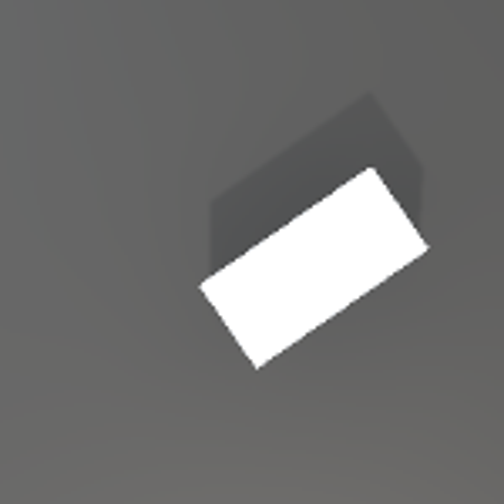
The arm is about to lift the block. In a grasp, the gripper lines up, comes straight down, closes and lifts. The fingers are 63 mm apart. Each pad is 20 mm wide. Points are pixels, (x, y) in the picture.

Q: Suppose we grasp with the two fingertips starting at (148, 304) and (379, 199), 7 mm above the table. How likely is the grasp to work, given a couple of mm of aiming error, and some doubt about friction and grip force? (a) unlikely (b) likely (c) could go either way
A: a
